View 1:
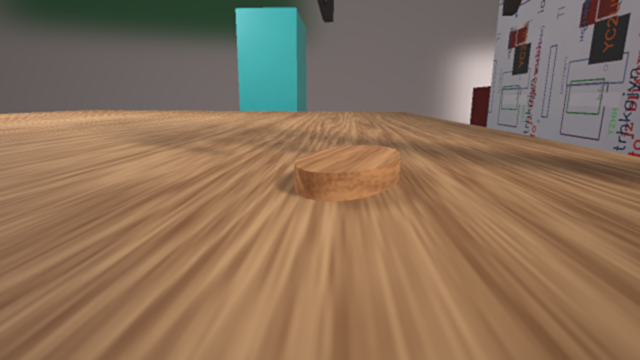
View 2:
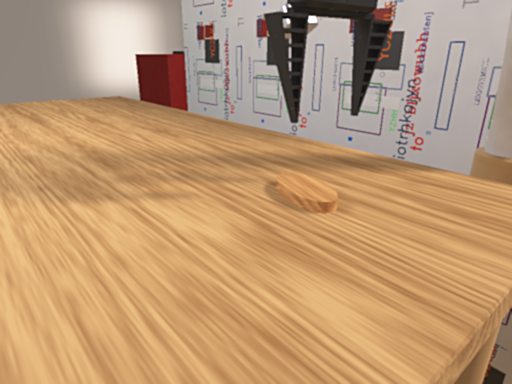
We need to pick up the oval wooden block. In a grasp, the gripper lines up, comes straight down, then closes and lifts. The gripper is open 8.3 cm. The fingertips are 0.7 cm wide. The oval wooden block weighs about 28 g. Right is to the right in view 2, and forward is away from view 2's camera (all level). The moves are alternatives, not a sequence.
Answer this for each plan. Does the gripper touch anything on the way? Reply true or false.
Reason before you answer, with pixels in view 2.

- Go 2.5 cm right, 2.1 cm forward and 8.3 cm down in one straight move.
Path of the gripper's tip: [325, 118] to [338, 184]
Height above the table: 8.2 cm to -0.1 cm
After 7.6 cm, a finger hits the oval wooden block at [305, 180].
Answer: true

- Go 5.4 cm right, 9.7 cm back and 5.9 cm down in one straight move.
Path of the gripper's tip: [325, 118] to [400, 204]
Height above the table: 8.2 cm to 2.3 cm
Nothing is in the way.
Answer: false

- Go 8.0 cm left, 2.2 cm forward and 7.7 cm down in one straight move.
Path of the gripper's tip: [325, 118] to [251, 178]
Height above the table: 8.2 cm to 0.5 cm
Nothing is in the way.
Answer: false
